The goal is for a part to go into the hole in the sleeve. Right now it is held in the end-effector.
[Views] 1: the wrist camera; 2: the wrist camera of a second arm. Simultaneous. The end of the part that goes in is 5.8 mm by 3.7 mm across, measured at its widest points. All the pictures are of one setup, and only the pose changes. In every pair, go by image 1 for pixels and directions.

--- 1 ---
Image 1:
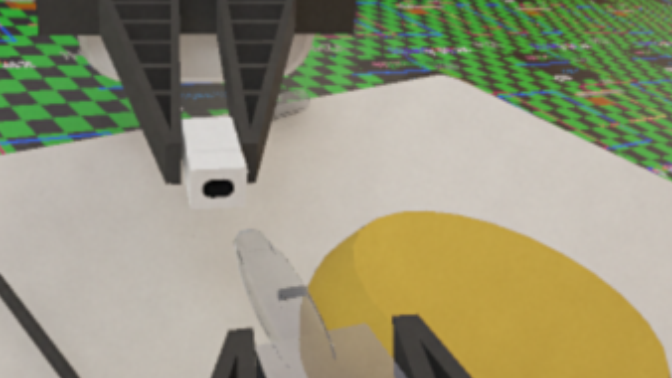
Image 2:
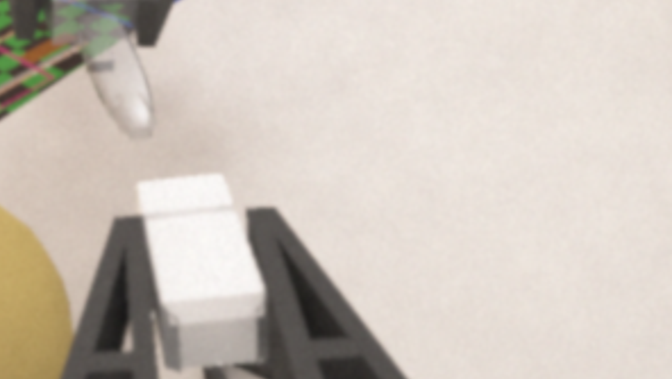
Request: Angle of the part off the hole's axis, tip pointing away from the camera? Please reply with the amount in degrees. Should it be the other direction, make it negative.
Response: +4
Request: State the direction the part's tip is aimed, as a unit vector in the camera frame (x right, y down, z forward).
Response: [-0.21, -0.35, 0.91]

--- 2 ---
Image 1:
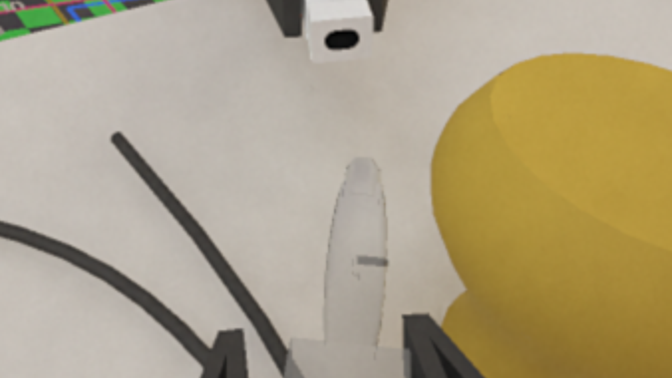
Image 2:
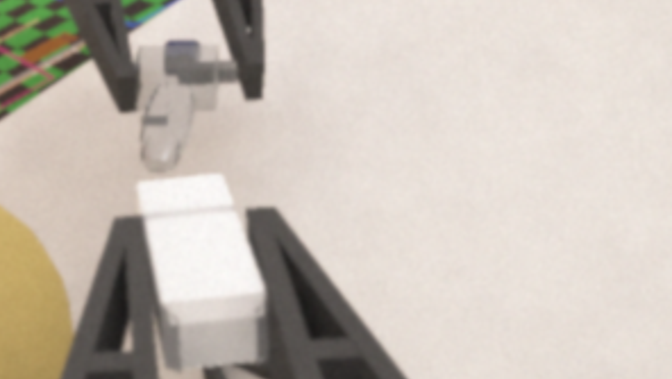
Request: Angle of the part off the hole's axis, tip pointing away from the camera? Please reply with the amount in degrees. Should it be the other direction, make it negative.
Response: -6
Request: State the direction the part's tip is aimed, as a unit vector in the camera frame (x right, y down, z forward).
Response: [0.18, -0.72, 0.67]
